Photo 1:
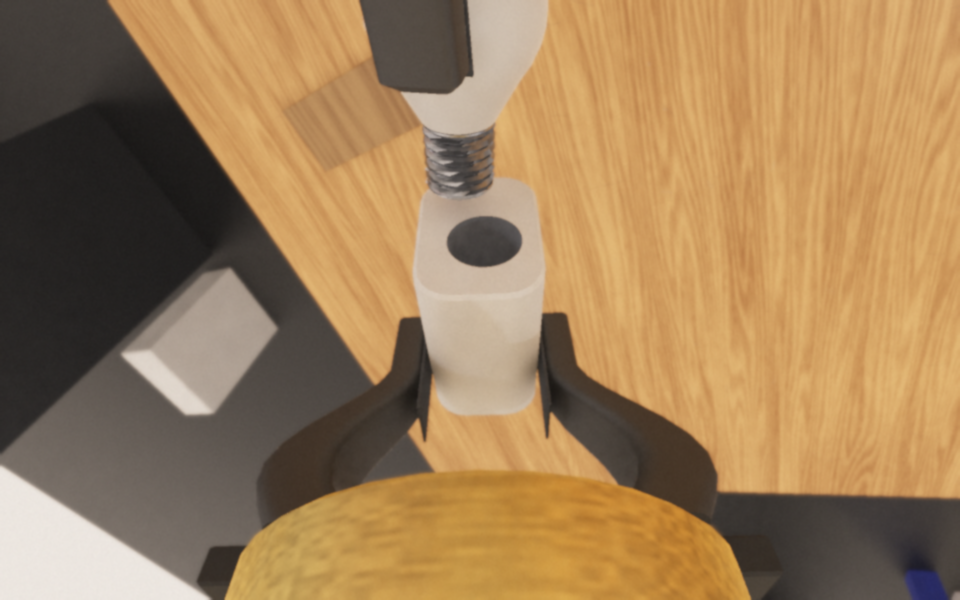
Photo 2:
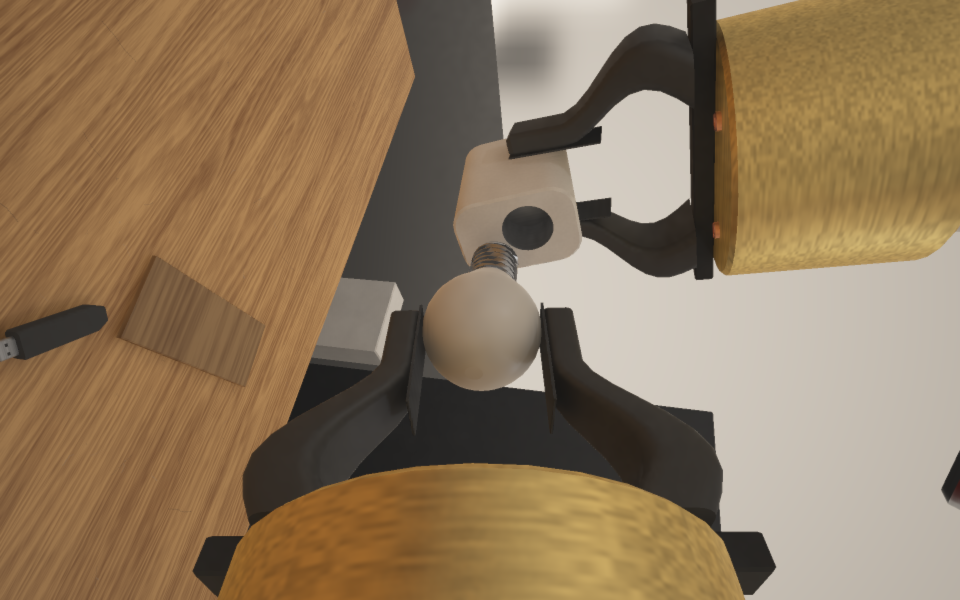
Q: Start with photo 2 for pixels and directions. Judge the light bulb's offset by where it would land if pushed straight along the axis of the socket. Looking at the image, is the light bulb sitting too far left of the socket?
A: Yes
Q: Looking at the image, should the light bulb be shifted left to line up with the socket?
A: No
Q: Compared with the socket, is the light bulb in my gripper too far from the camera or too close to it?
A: It's too far from the camera.
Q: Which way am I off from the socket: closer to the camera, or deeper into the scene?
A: Deeper into the scene.
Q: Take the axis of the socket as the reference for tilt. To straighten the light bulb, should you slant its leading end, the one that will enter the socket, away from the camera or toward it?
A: toward
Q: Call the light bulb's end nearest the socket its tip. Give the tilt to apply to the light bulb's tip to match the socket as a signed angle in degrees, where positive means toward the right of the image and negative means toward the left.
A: -4.0°
